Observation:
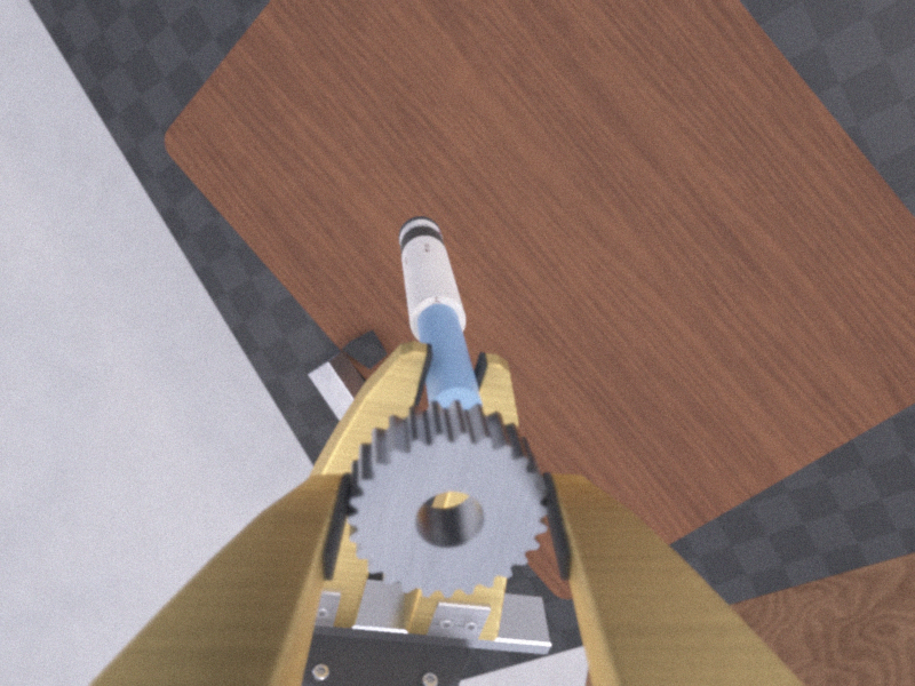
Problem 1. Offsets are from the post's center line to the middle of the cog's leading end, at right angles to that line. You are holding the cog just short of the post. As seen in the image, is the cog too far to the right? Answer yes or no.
No
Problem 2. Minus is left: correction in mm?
5.6 mm
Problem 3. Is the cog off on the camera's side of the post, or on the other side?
the camera's side
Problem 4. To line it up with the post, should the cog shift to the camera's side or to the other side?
the other side
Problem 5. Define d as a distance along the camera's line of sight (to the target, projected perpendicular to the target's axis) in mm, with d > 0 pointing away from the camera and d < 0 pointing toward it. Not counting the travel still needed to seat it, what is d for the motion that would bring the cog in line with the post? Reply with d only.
1.6
